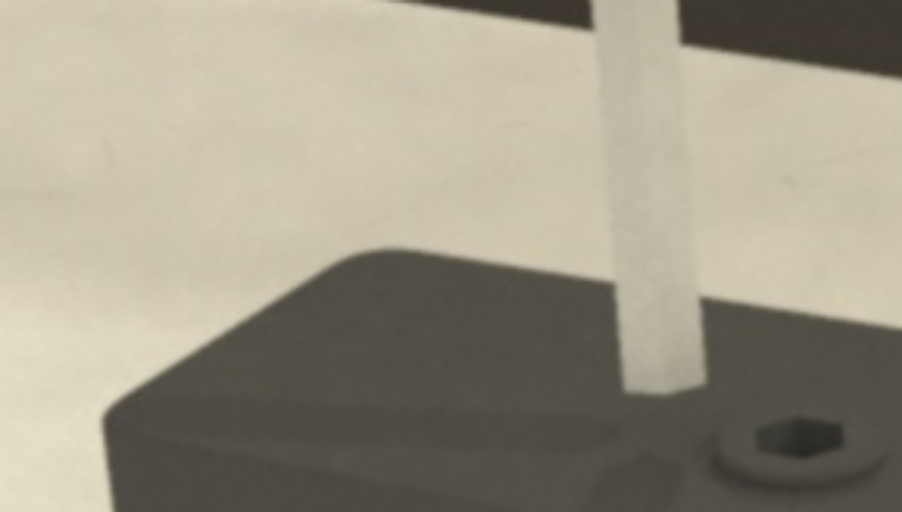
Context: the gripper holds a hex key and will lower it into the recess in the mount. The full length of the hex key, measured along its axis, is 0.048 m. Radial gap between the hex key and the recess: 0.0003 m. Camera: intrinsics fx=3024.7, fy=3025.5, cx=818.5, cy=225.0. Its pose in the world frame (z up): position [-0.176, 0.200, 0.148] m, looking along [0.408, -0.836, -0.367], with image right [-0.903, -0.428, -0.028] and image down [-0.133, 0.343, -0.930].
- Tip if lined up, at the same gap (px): (799,404)
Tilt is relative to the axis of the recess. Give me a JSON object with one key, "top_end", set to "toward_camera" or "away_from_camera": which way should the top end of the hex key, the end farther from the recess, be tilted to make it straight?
{"top_end": "toward_camera"}
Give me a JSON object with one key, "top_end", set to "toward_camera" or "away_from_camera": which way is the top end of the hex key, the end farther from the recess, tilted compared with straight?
{"top_end": "away_from_camera"}
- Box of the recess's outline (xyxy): [754, 417, 846, 459]
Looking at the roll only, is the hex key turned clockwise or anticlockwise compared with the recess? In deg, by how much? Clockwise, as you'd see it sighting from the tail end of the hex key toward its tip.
1° anticlockwise
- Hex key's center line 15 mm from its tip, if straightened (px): (654,187)
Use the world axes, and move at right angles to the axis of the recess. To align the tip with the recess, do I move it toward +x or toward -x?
-x
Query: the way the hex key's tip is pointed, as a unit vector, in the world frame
[-0.09, 0.11, -0.99]
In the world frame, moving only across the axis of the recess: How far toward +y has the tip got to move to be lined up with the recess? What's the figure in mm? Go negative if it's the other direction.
-0.8
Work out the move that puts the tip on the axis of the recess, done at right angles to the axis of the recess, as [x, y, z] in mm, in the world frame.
[-10.1, -0.8, 0.0]
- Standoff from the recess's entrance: 2.6 mm
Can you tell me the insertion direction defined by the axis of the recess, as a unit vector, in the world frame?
[0.00, 0.00, -1.00]
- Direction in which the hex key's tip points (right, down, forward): [0.06, 0.97, 0.23]
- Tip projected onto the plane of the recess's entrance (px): (666,419)
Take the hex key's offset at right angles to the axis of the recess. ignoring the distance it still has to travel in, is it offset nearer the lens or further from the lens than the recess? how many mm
further from the lens, 4.0 mm
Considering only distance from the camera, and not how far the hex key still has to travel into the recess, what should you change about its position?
Move it closer to the camera
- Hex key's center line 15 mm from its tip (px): (648,179)
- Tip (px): (664,386)
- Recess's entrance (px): (800,437)
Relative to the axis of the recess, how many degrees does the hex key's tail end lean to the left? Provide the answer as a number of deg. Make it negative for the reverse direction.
2
